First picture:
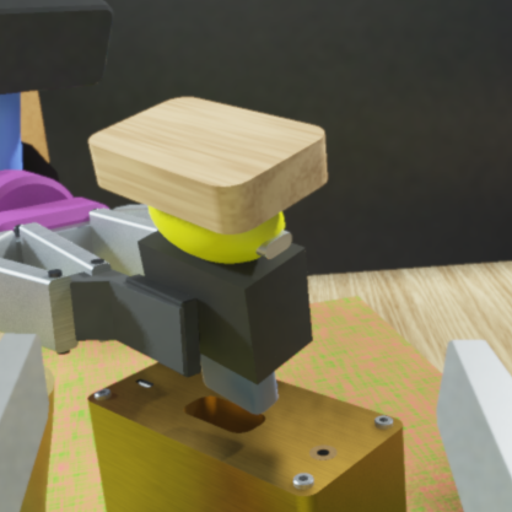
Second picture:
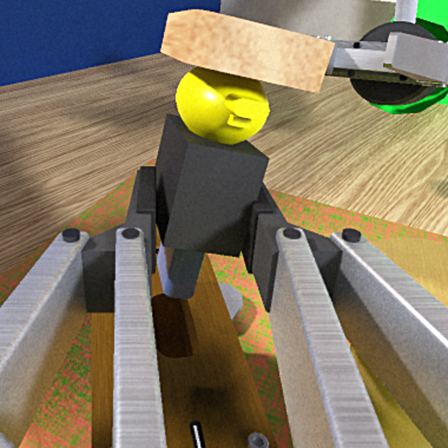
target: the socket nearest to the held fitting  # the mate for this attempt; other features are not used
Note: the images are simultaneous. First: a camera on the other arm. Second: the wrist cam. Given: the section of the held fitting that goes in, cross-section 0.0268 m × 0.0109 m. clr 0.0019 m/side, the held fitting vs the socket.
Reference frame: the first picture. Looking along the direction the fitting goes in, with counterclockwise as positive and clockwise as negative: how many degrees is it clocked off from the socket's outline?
-2°
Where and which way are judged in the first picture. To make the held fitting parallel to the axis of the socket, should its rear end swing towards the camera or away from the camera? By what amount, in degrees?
away, 15 degrees
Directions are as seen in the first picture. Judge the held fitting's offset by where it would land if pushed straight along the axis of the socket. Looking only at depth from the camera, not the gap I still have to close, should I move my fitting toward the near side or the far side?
Toward the far side.
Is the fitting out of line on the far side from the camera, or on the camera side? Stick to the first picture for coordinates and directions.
On the camera side, 8.1 mm.
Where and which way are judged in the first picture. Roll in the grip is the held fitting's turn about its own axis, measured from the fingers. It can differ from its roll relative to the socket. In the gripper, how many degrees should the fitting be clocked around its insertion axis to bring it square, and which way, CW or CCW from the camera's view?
7° CW
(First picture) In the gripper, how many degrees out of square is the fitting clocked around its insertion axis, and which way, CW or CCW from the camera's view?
7° CCW
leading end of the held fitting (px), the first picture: [240, 391]
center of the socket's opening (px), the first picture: [223, 413]
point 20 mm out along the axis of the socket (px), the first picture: [217, 358]
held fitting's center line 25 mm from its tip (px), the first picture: [230, 328]
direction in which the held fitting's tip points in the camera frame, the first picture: [0.14, 0.85, 0.50]
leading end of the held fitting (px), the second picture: [173, 278]
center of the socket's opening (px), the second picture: [173, 322]
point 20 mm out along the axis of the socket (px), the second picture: [177, 279]
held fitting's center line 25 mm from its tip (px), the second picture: [189, 216]
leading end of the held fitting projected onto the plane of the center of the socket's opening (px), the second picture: [171, 302]
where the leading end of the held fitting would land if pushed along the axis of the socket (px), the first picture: [243, 423]
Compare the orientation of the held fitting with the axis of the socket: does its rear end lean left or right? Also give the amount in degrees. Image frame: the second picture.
right, 9 degrees
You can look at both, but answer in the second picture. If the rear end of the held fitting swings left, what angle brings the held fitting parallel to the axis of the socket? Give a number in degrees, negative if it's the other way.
9
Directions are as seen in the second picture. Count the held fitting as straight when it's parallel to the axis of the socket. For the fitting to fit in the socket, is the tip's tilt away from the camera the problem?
No
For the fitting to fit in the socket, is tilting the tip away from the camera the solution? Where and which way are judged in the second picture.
Yes
